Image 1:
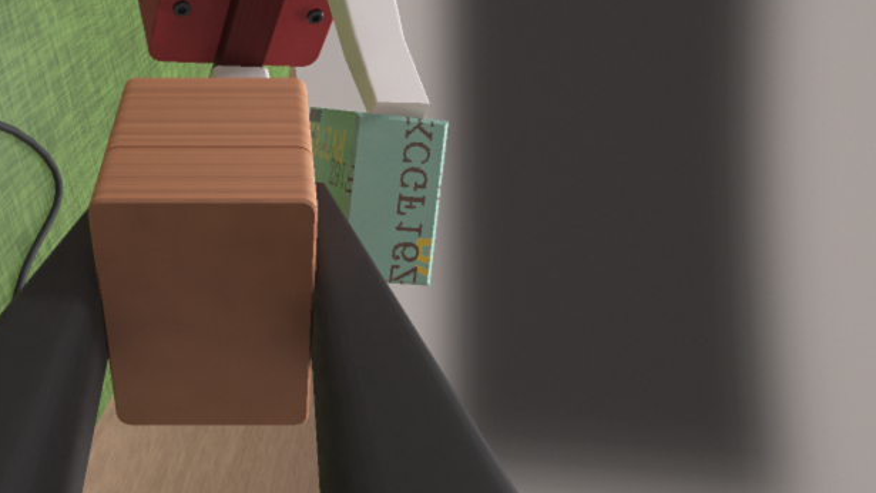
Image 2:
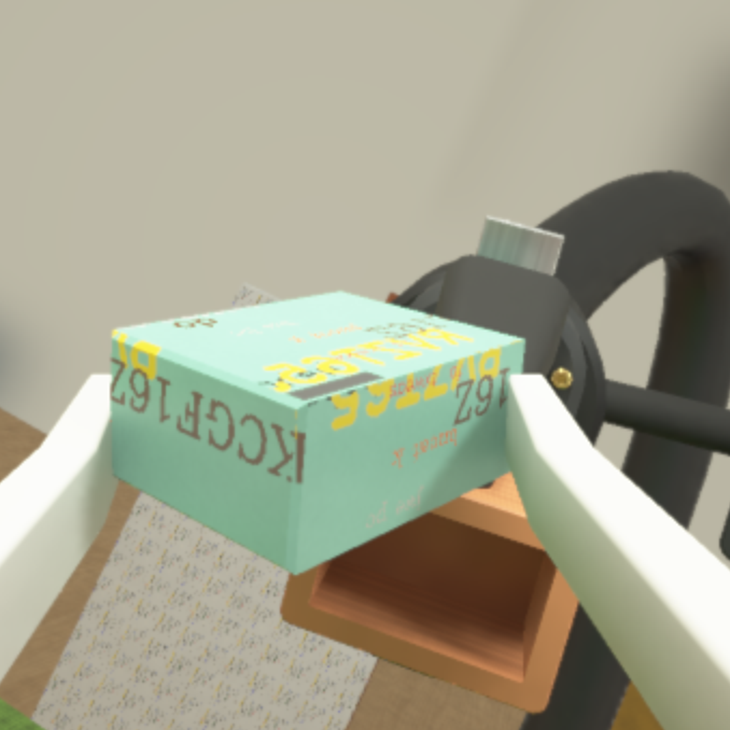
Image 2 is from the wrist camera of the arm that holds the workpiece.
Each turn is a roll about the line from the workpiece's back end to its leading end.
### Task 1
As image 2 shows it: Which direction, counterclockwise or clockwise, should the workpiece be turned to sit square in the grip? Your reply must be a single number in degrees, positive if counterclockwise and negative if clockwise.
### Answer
6
